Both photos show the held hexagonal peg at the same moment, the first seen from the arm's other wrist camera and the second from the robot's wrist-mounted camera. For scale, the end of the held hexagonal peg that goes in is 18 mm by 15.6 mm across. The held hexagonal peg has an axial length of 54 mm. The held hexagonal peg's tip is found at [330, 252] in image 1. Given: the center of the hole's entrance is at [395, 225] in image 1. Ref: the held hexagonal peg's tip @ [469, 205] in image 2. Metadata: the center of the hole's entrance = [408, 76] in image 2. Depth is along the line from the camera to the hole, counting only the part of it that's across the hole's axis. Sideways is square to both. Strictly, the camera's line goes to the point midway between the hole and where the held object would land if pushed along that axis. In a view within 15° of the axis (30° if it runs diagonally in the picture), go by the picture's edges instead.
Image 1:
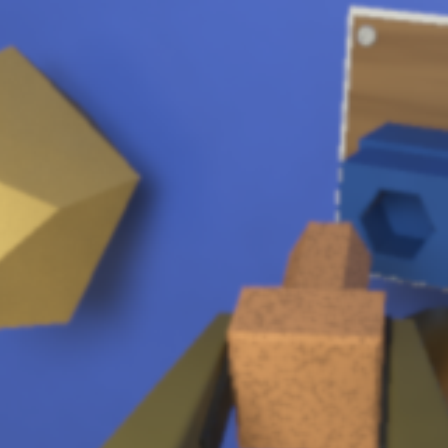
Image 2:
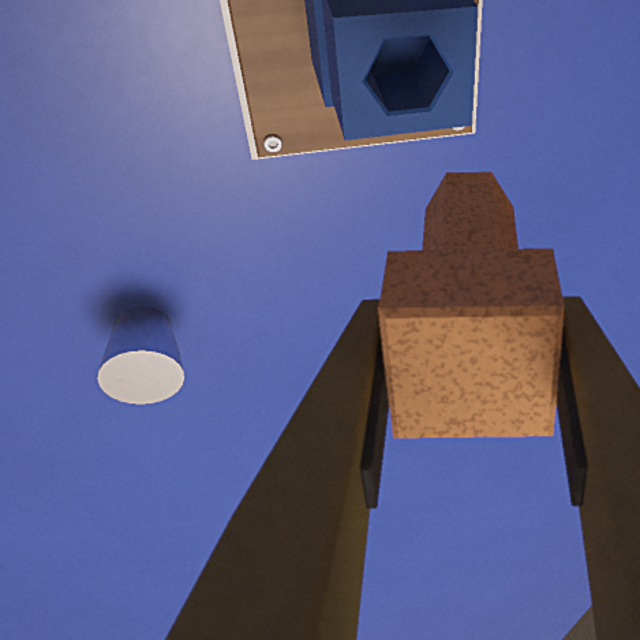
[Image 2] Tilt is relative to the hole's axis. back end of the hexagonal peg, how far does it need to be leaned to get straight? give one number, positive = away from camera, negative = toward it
+14°
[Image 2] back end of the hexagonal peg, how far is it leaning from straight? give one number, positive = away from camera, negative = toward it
-14°
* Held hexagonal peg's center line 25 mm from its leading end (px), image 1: [320, 311]
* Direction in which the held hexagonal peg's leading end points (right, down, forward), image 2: [0.00, -0.61, 0.79]
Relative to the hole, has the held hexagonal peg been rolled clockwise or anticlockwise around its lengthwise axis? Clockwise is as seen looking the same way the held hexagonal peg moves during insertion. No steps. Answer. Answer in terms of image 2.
Anticlockwise
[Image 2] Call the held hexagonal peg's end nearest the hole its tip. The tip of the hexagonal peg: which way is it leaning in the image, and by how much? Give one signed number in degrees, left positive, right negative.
-11°
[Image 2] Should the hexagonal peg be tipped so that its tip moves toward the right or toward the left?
Its tip should move toward the left.
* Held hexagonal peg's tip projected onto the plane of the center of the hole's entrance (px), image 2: [418, 99]
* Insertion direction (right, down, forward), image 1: [0.32, -0.37, 0.87]
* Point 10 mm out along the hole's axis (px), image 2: [418, 96]
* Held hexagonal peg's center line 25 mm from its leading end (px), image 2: [470, 272]
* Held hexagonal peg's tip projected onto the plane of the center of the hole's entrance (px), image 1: [388, 202]
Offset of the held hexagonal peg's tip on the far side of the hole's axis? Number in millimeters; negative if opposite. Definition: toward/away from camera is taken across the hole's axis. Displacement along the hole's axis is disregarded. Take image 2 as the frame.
7
